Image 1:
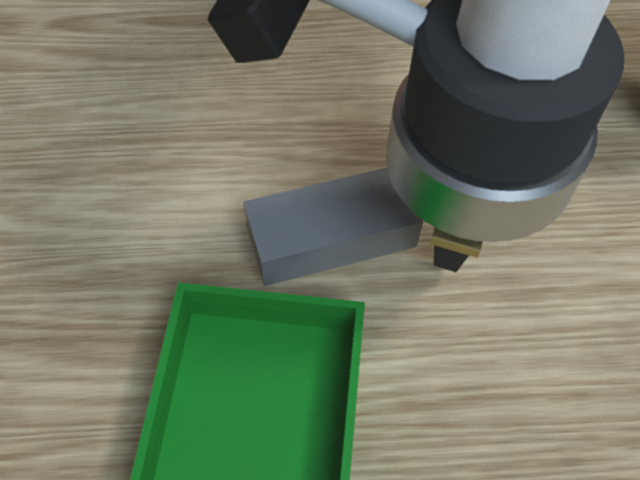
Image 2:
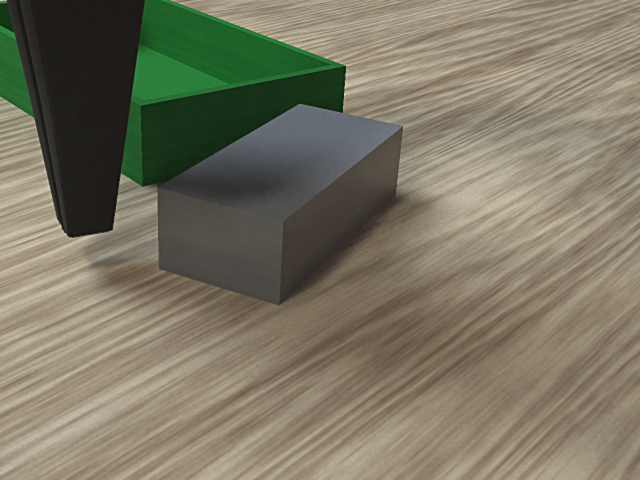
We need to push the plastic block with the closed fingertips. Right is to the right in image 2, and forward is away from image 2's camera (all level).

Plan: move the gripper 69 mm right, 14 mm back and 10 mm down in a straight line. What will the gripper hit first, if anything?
The plastic block
